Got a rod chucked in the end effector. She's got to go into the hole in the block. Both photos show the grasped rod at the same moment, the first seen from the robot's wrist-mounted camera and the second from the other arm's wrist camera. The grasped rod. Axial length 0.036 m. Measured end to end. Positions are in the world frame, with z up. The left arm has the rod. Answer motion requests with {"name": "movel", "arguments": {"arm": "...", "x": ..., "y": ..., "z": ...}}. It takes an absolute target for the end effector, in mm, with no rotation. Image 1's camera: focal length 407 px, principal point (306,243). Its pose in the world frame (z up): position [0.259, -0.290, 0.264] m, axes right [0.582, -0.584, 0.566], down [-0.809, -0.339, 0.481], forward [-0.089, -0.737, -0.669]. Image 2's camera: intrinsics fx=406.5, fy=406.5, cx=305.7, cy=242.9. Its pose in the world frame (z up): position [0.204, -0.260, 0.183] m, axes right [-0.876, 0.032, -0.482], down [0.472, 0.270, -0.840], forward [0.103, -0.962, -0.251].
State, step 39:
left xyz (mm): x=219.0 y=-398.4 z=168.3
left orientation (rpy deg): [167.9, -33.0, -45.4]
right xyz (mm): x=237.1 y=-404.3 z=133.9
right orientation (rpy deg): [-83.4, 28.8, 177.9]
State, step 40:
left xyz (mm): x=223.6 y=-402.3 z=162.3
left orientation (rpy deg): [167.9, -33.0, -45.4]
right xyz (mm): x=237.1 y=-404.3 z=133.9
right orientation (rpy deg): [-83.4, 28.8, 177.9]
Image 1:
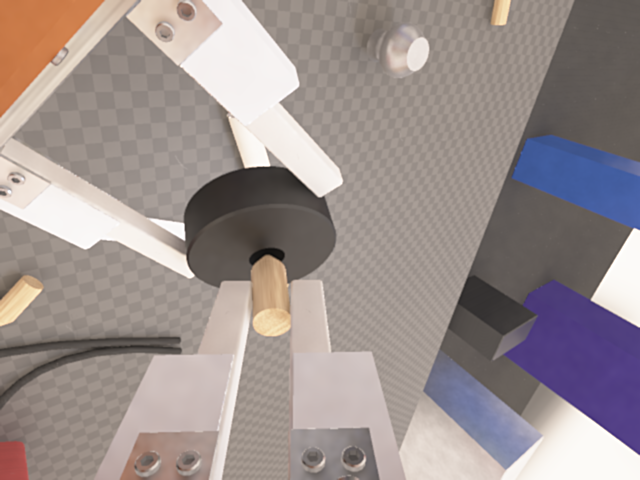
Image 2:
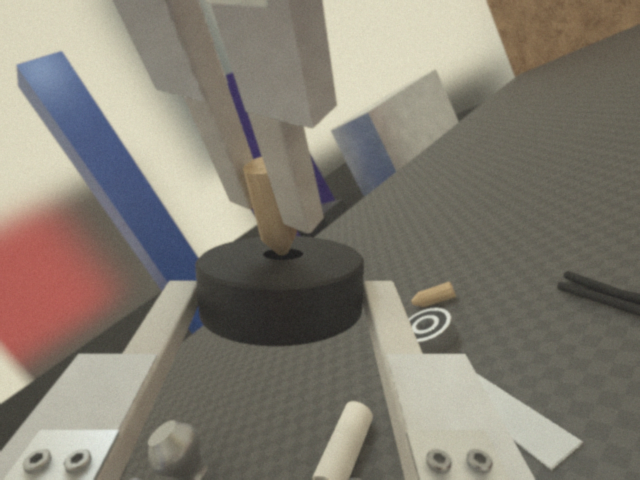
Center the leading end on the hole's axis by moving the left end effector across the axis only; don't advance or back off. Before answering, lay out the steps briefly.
Now at x=223.6 y=-402.3 z=162.3
Move by x=-0.2 y=-0.2 z=-0.1
x: 223.6 - 0.2 = 223.4
y: -402.3 - 0.2 = -402.5
z: 162.3 - 0.1 = 162.2
So: {"name": "movel", "arguments": {"arm": "left", "x": 223.4, "y": -402.5, "z": 162.2}}
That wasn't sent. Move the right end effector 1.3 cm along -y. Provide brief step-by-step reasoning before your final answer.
Now at x=237.1 y=-404.3 z=133.9
Move by x=0.0 y=-13.0 z=0.0
x: 237.1 + 0.0 = 237.1
y: -404.3 - 13.0 = -417.3
z: 133.9 + 0.0 = 133.9
So: {"name": "movel", "arguments": {"arm": "right", "x": 237.1, "y": -417.3, "z": 133.9}}
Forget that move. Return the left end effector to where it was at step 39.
{"name": "movel", "arguments": {"arm": "left", "x": 219.0, "y": -398.4, "z": 168.3}}
